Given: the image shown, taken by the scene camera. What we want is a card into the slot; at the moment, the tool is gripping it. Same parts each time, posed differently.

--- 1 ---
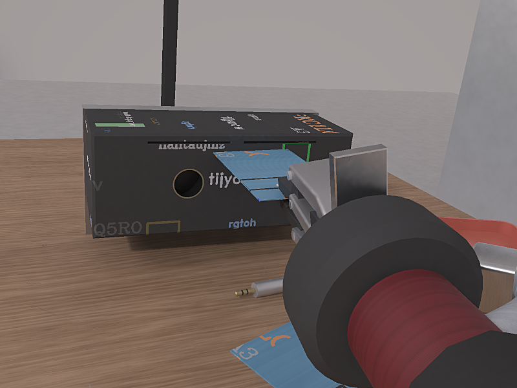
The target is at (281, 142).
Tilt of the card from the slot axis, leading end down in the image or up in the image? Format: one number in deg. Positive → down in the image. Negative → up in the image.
0

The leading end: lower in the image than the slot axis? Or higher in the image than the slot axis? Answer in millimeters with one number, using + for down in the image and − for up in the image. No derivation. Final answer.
3.8

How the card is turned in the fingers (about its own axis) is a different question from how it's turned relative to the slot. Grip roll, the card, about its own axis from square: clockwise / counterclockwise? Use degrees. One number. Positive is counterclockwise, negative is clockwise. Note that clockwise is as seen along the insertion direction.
-10
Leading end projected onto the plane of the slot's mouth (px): (251, 151)
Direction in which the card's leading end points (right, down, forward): [-0.35, -0.36, 0.86]

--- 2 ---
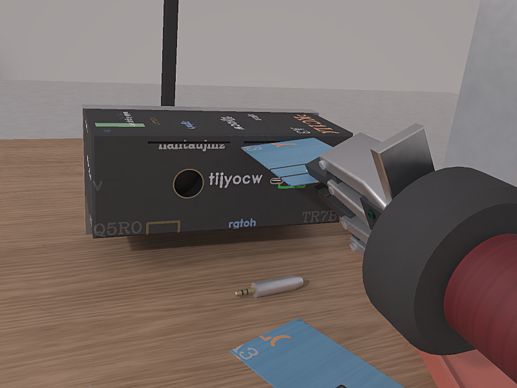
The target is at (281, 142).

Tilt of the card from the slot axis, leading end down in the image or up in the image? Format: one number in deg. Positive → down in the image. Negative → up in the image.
3

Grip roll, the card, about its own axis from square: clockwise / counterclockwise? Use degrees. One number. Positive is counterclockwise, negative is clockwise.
-22
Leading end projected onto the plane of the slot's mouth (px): (277, 142)
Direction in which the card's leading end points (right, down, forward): [-0.34, -0.31, 0.89]

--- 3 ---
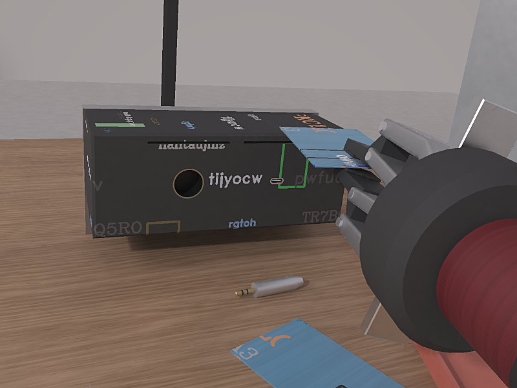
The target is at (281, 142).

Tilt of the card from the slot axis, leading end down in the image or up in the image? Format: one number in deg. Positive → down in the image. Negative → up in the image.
1

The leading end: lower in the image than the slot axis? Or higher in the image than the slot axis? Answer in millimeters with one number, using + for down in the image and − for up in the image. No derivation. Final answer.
-11.6

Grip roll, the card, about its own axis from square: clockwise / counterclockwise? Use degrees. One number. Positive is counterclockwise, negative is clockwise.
17
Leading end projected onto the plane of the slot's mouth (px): (309, 123)
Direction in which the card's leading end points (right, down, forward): [-0.18, -0.35, 0.92]

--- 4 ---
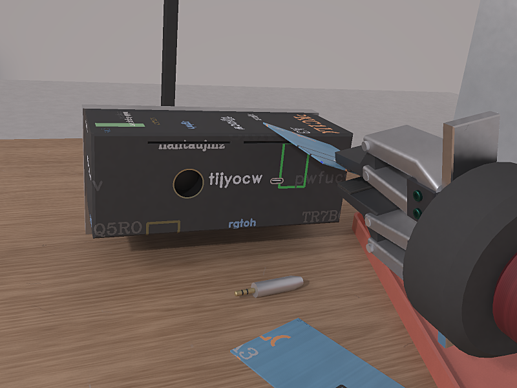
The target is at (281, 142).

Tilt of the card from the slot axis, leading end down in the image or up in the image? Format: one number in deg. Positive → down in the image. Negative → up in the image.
0

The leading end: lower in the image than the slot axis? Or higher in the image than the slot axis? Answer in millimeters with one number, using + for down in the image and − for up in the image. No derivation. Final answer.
-7.9

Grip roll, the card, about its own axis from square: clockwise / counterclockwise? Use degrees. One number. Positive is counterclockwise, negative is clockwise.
-30
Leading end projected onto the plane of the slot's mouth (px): (291, 130)
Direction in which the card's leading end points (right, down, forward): [-0.35, -0.36, 0.87]

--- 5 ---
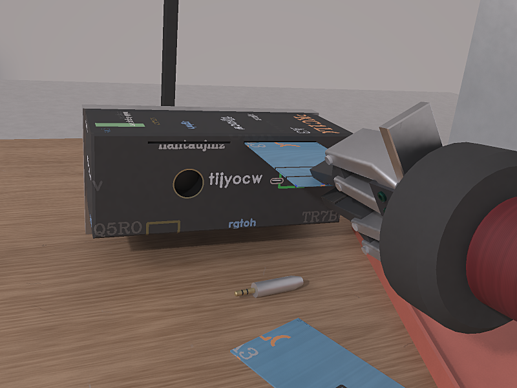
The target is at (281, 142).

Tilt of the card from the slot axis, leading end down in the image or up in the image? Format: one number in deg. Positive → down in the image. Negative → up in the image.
0

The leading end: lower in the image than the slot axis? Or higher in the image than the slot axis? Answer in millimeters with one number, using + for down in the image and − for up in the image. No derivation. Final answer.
0.1

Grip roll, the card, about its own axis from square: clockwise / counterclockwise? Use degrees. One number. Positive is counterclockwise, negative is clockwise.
-29
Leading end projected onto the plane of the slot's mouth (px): (280, 142)
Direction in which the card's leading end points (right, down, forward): [-0.35, -0.35, 0.87]
